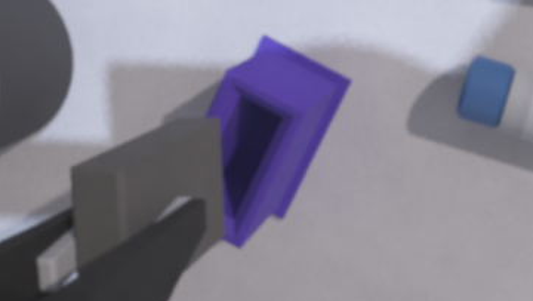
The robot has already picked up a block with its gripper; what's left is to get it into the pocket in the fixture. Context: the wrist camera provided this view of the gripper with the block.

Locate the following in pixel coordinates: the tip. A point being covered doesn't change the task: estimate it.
(203, 175)
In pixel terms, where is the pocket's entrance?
(232, 161)
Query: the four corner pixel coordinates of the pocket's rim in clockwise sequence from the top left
(235, 97), (279, 120), (229, 224), (186, 202)
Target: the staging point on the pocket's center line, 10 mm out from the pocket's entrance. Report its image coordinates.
(208, 181)
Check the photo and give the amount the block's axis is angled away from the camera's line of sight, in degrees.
26.7 degrees
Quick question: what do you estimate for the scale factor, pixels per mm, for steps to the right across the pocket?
5.5
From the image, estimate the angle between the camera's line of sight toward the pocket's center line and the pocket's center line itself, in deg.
28.5 degrees
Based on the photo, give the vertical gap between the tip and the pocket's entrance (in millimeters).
5 mm
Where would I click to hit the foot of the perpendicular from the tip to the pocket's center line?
(220, 171)
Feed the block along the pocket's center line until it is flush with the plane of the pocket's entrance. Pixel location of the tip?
(216, 165)
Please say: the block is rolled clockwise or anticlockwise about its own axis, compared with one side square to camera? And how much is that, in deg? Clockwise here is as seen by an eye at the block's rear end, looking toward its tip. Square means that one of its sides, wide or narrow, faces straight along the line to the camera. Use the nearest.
clockwise, 32.8 degrees
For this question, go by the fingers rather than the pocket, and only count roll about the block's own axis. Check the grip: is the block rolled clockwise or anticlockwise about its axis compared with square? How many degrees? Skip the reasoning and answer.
anticlockwise, 1.9 degrees
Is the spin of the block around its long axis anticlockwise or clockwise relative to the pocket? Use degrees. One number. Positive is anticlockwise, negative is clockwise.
28.6
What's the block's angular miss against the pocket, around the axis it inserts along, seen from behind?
28.6 degrees counterclockwise
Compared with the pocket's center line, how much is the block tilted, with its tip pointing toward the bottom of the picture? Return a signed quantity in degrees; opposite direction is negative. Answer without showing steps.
4.0
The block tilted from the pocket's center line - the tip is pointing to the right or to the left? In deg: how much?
left, 1.7 degrees
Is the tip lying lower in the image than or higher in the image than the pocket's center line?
lower
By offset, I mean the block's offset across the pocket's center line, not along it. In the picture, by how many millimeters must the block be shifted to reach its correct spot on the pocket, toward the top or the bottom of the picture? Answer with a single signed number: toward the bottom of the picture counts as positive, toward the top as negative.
-1 mm
